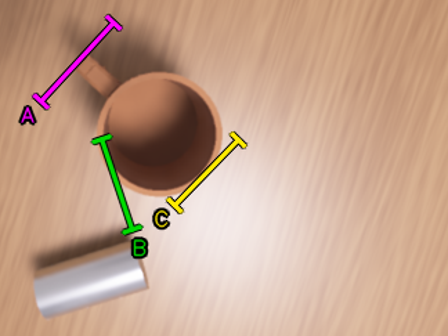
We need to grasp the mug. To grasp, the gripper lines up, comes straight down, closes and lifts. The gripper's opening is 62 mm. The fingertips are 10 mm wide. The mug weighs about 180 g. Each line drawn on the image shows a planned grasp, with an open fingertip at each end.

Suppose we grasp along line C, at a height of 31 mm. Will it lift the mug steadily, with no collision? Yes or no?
No
